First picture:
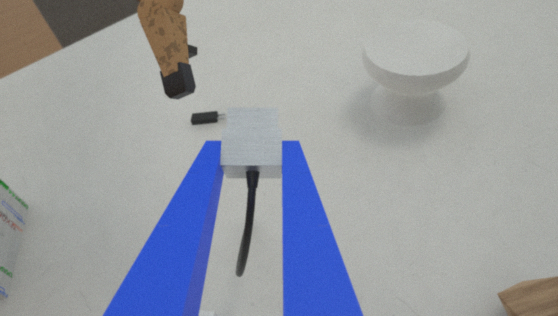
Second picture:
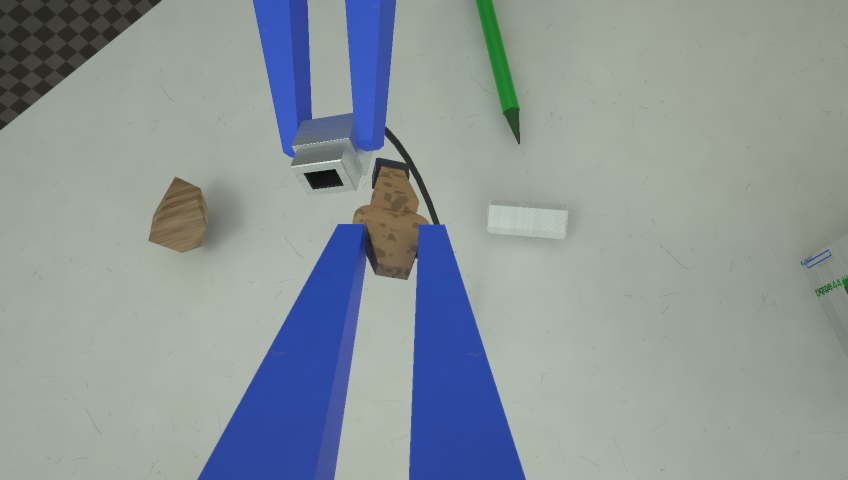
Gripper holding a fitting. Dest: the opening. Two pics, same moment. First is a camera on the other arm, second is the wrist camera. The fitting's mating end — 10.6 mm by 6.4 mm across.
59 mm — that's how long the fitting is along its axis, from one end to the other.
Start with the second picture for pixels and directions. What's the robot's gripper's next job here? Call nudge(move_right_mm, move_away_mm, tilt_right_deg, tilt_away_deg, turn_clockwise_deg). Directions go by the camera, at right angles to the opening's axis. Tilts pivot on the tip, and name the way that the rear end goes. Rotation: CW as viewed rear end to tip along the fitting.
nudge(-20.3, 20.4, -5, 20, -29)
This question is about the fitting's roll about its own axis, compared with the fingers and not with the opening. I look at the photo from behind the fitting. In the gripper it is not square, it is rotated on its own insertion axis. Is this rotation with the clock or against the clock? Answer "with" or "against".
with
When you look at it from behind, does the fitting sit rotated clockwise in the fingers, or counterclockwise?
clockwise
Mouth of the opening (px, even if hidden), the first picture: [253, 115]
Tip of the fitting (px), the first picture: [181, 95]
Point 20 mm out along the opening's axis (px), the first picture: [254, 71]
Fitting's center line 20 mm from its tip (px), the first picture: [170, 47]
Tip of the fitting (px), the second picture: [390, 166]
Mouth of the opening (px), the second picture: [323, 179]
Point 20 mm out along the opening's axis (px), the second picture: [310, 221]
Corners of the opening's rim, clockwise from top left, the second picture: [305, 174], [334, 170], [341, 184], [313, 188]
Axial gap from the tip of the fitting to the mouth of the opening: 5.5 mm
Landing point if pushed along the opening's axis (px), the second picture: [392, 155]
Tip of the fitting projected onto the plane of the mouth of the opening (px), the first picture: [180, 108]
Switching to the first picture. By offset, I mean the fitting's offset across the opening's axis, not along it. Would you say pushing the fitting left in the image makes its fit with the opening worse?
Yes
